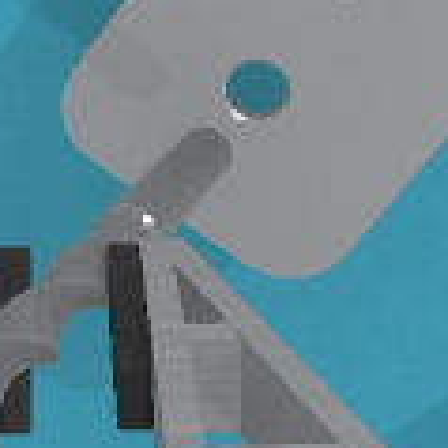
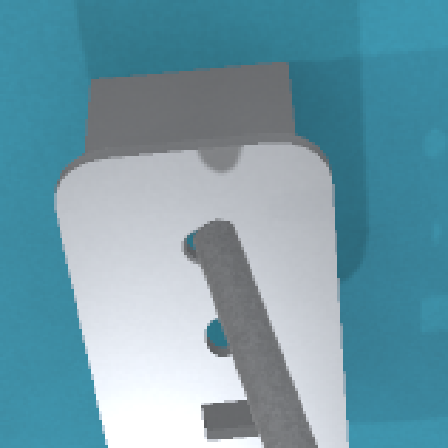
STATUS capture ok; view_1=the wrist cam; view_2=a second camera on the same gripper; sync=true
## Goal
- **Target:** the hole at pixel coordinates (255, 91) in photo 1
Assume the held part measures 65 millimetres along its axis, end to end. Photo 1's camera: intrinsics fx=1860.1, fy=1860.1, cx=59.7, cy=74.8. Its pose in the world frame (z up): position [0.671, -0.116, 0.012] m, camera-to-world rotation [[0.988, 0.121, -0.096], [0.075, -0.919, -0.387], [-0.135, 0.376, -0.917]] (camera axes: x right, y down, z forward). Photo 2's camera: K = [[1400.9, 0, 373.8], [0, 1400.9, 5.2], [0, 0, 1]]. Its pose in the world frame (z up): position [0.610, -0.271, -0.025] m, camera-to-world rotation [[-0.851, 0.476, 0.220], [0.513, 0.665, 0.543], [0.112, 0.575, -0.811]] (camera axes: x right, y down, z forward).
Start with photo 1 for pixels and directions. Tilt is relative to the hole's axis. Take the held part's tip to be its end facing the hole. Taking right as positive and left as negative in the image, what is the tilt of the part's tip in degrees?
9°
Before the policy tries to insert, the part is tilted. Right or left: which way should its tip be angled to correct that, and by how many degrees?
Left, 9 degrees
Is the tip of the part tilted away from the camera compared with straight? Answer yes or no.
yes
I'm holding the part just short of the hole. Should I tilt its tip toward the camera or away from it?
Toward the camera.
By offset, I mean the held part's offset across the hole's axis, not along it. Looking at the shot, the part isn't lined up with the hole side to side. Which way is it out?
Left
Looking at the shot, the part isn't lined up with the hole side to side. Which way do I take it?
Right
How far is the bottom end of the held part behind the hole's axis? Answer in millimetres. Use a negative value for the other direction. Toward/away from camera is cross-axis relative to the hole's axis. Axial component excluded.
4.6
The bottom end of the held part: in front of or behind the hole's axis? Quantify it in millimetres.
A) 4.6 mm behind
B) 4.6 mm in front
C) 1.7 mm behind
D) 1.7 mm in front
A
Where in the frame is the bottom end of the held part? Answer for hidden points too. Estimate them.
(206, 152)
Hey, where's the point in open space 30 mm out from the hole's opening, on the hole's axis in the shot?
(239, 251)
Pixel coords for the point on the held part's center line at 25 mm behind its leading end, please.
(138, 223)
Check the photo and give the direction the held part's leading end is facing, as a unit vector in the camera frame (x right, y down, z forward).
[0.27, -0.17, 0.95]
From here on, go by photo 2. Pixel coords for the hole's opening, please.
(209, 246)
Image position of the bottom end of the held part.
(213, 232)
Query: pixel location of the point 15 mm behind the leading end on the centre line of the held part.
(253, 343)
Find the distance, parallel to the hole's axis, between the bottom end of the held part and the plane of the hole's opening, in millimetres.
3.8 mm
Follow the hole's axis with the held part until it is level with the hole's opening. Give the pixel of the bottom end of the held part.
(212, 207)
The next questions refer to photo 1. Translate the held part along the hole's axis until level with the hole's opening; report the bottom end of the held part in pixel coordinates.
(209, 134)
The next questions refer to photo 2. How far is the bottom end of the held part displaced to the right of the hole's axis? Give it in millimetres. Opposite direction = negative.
0.4
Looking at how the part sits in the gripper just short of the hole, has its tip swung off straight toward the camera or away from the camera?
Its tip has swung 4° toward the camera.
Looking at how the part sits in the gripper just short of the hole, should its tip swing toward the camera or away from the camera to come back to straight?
Its tip should swing 4° away from the camera.
